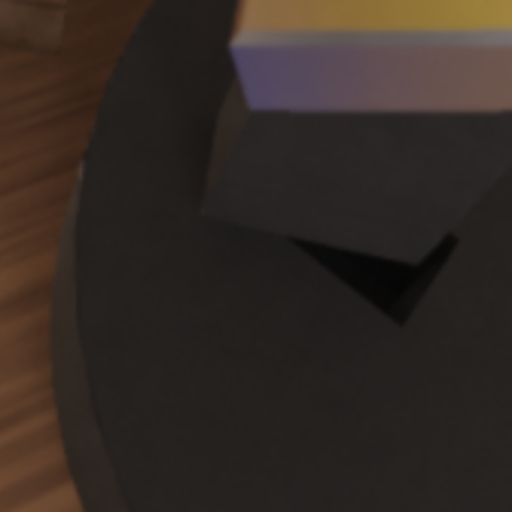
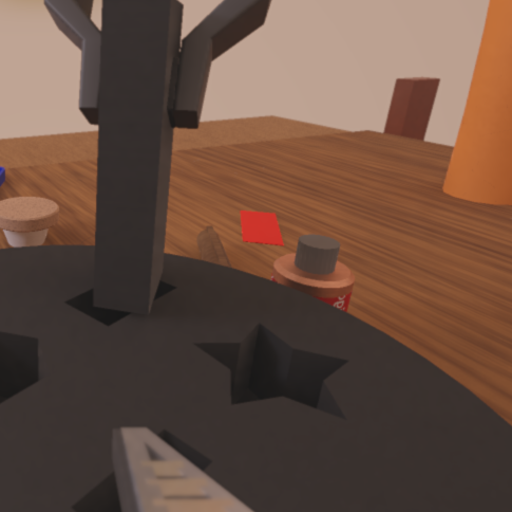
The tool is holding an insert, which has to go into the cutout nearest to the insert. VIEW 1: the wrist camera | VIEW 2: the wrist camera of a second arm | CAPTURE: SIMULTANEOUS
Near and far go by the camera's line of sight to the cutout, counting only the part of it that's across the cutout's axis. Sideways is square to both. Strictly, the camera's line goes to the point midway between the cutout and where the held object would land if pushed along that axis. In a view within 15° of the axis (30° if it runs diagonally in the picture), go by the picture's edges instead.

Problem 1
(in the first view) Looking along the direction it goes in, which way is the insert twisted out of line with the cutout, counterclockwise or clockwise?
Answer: It's twisted 29° counterclockwise out of line.
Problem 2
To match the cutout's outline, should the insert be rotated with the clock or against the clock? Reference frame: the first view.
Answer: with
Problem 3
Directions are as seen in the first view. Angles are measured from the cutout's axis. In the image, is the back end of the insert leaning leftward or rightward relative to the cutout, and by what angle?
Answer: Leftward, 2°
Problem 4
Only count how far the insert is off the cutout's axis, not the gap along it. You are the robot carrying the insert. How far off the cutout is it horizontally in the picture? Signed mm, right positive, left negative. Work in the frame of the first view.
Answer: -5.4 mm
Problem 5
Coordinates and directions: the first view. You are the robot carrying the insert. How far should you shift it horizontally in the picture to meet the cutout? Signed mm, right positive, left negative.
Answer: +5.4 mm
